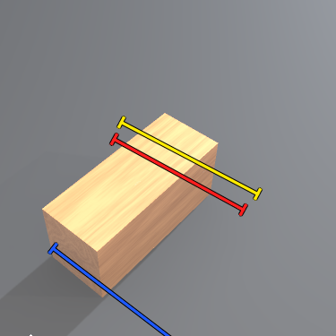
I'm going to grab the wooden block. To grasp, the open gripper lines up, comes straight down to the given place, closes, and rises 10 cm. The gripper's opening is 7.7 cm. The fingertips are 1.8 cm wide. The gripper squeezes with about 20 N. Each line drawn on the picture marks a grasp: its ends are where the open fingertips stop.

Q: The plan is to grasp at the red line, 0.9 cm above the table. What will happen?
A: It's held firmly, and lifts cleanly.
